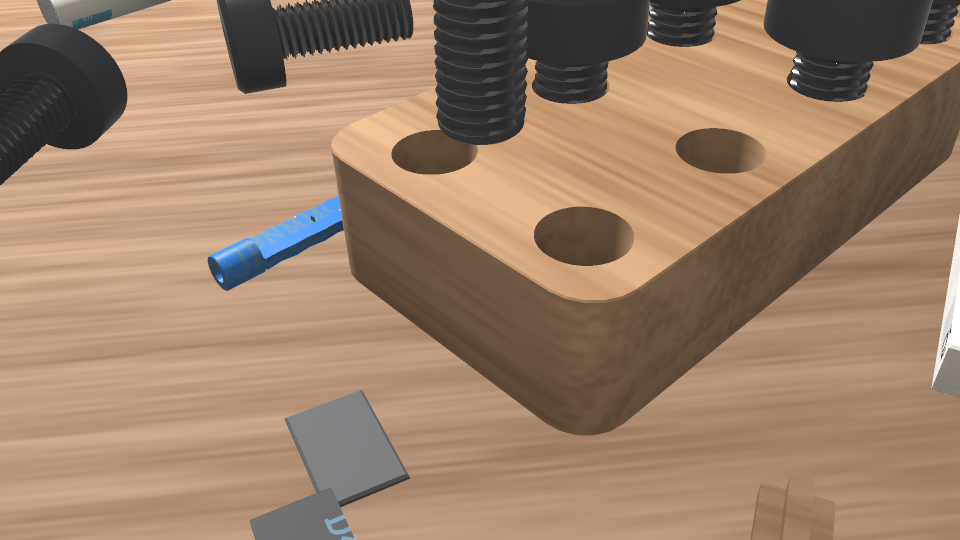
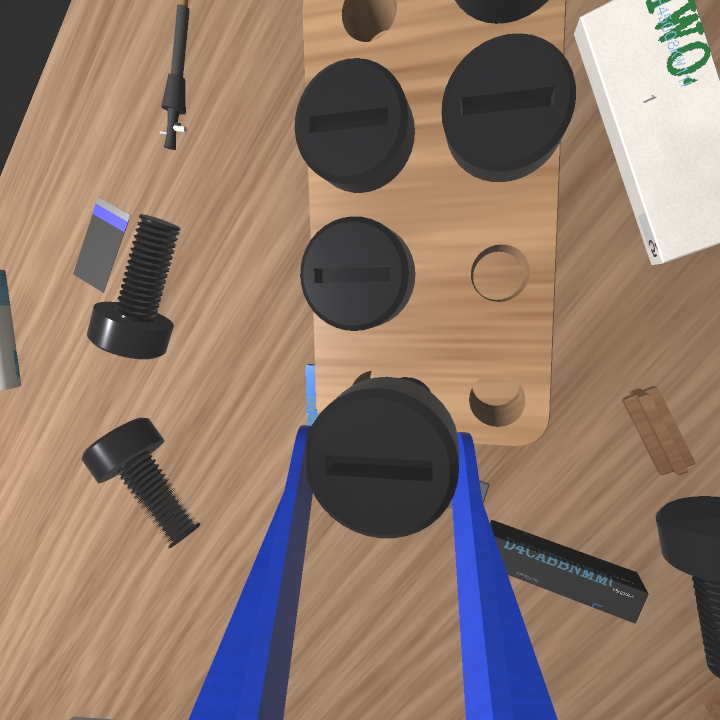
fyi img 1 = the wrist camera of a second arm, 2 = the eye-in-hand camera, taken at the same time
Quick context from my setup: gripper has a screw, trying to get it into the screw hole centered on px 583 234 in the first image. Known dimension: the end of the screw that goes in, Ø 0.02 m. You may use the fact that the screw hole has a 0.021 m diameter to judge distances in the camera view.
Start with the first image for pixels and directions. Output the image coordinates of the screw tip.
(481, 122)
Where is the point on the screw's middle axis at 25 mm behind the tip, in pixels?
(481, 16)
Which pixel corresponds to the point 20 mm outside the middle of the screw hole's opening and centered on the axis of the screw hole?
(588, 152)
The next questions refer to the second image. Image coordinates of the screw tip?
(408, 402)
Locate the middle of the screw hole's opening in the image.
(496, 400)
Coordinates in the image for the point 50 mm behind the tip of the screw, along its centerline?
(387, 445)
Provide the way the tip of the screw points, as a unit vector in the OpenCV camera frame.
[0.21, -0.15, 0.97]
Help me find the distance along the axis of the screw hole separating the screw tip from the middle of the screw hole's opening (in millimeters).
13.5 mm
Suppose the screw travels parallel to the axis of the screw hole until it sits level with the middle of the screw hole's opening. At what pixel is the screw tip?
(413, 394)
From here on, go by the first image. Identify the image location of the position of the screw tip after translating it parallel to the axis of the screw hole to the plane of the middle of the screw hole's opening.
(482, 174)
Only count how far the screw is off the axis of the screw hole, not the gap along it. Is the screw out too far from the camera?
Yes
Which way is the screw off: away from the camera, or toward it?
away
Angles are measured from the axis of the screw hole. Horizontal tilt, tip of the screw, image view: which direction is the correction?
Right
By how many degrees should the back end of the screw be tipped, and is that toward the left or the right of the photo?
2°, toward the left.
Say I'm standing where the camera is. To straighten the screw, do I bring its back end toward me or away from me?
Away
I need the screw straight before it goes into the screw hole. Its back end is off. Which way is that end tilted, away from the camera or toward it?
Toward the camera.
